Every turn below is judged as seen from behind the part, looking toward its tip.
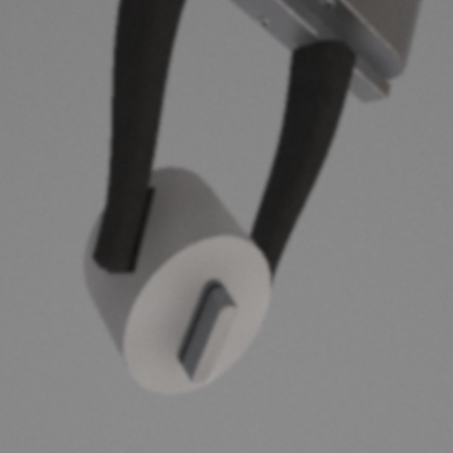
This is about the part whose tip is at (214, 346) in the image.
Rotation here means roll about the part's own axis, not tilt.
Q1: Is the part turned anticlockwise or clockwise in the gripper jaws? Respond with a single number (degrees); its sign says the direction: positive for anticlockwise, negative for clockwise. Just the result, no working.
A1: -19
